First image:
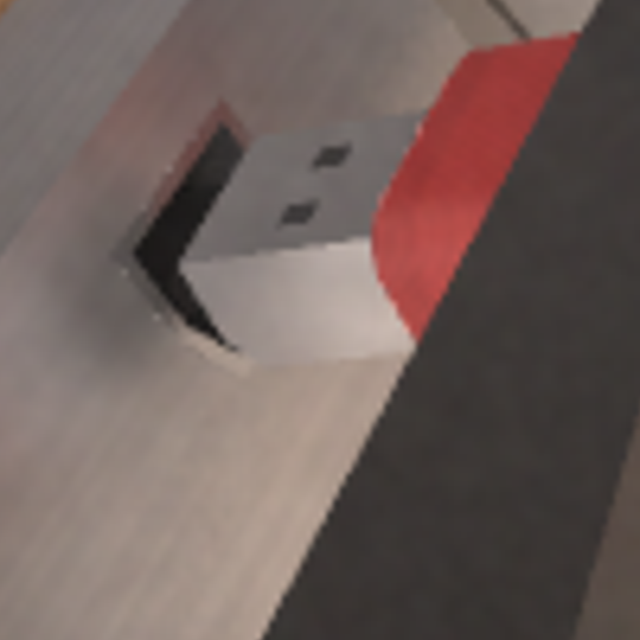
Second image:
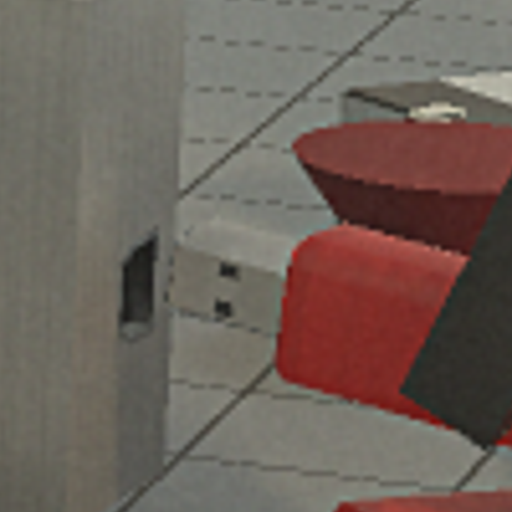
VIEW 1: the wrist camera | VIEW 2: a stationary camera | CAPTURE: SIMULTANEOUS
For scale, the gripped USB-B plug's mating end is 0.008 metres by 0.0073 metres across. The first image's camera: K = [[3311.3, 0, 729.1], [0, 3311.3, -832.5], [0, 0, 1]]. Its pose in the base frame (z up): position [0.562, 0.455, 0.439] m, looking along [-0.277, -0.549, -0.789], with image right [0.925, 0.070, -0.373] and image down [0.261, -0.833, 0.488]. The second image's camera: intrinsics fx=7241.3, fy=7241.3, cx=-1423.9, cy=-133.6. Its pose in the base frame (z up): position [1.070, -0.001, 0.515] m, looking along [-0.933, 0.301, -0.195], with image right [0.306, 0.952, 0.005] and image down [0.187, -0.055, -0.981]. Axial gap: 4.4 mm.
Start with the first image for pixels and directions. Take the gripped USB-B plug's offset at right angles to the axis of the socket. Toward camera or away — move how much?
3 mm away from the camera.

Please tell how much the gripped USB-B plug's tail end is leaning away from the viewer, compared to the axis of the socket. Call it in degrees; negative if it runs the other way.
+8.6
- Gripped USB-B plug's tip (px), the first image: (250,261)
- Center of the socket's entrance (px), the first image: (223,247)
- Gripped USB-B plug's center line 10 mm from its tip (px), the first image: (432,237)
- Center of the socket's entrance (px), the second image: (137,289)
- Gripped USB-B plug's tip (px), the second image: (188,266)
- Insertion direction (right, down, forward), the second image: [-0.83, -0.11, 0.54]
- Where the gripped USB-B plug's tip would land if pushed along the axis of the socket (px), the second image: (142,259)
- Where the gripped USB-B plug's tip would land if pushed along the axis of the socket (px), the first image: (185,274)

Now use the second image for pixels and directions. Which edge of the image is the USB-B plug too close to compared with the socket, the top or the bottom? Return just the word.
top

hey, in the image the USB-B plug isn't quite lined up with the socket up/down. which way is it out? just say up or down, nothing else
up
